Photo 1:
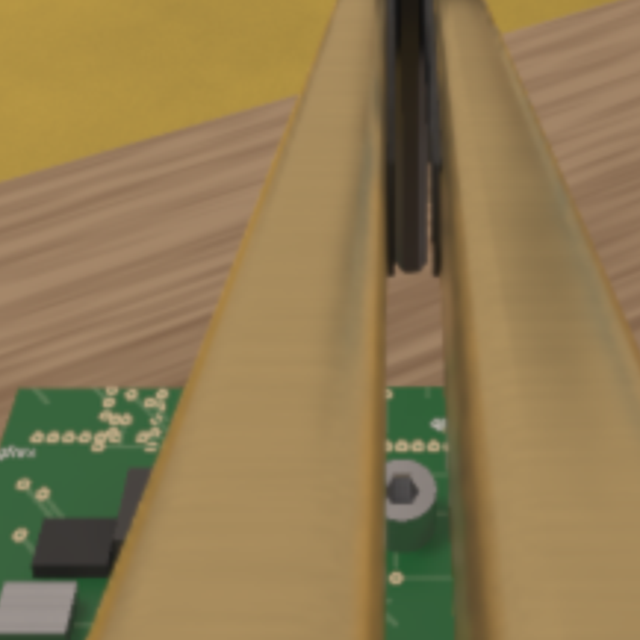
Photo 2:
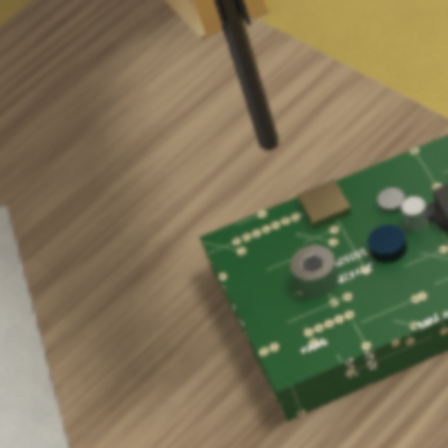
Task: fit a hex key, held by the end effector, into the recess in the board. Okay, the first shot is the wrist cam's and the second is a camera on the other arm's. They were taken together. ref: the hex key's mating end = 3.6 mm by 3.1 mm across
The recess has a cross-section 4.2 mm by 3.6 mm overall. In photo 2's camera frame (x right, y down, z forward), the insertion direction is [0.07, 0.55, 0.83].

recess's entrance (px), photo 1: (401, 489)
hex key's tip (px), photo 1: (411, 264)
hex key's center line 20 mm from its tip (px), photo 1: (410, 114)
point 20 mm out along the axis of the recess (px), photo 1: (400, 359)
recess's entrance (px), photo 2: (312, 262)
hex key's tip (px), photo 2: (269, 144)
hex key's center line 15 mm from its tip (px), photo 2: (249, 79)
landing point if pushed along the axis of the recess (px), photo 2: (307, 268)
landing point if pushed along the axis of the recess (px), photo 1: (412, 483)

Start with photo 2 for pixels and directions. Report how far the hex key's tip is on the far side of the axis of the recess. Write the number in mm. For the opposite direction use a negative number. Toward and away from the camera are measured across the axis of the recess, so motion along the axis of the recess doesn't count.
-1.0

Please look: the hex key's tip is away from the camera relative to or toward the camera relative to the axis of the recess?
toward

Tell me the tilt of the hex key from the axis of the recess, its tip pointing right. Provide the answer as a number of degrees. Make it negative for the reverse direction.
0.0
